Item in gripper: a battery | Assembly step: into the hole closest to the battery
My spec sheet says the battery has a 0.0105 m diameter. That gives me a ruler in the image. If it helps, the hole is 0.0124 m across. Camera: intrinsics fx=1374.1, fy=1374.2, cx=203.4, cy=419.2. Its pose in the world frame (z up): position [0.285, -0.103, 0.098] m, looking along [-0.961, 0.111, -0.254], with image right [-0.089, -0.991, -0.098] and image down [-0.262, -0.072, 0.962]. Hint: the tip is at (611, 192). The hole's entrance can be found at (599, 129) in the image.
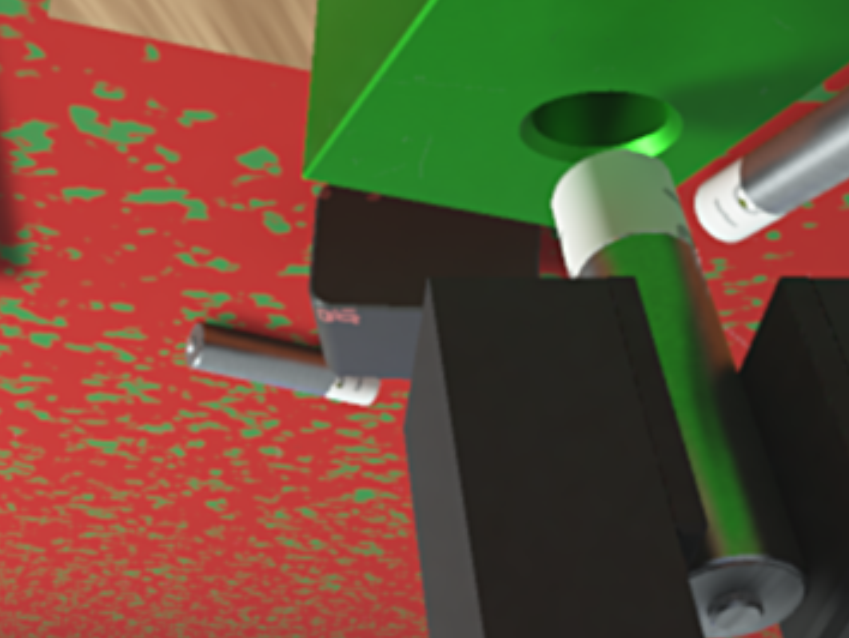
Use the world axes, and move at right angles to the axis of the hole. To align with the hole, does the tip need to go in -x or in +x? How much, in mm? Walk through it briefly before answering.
Move right ≈ -1.2 mm, along [0.17, -0.98, 0.00]
Move away from the camera ≈ 2.4 mm, along [-0.98, -0.17, 0.00]
x: -1.2 × 0.17 + 2.4 × -0.98 = -2.6 mm
Final answer: -x, 2.6 mm

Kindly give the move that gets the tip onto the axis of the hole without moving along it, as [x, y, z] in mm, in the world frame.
[-2.5, 0.8, 0.0]

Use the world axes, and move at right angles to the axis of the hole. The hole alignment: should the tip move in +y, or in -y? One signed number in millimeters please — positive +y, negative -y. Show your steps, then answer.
Move right ≈ -1.2 mm, along [0.17, -0.98, 0.00]
Move away from the camera ≈ 2.4 mm, along [-0.98, -0.17, 0.00]
y: -1.2 × -0.98 + 2.4 × -0.17 = 0.8 mm
Final answer: 0.8

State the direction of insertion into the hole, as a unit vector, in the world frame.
[0.00, 0.00, -1.00]

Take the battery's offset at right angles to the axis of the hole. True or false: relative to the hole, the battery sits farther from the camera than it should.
False

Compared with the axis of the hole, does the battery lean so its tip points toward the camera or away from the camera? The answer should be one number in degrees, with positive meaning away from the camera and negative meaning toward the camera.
24

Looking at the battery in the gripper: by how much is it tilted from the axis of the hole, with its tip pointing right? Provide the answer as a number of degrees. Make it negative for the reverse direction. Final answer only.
-11

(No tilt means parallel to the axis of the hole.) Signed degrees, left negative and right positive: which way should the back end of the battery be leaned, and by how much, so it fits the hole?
-11°

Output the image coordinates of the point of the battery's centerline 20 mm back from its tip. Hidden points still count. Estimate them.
(658, 352)

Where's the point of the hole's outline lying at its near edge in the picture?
(599, 97)

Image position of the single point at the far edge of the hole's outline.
(598, 159)

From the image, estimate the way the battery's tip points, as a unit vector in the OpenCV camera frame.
[0.00, -0.76, 0.65]

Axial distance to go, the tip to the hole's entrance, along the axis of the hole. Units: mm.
7.6 mm

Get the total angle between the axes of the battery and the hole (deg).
26°
